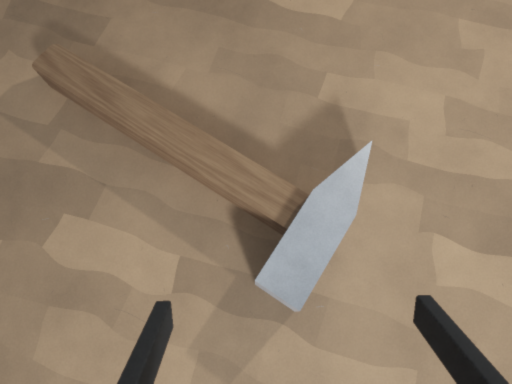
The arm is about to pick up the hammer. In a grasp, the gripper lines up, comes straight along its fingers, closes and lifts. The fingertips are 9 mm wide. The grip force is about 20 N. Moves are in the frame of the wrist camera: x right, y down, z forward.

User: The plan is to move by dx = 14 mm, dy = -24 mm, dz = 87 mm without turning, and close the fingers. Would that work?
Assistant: No.

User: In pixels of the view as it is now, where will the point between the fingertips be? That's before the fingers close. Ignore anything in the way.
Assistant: (300, 210)
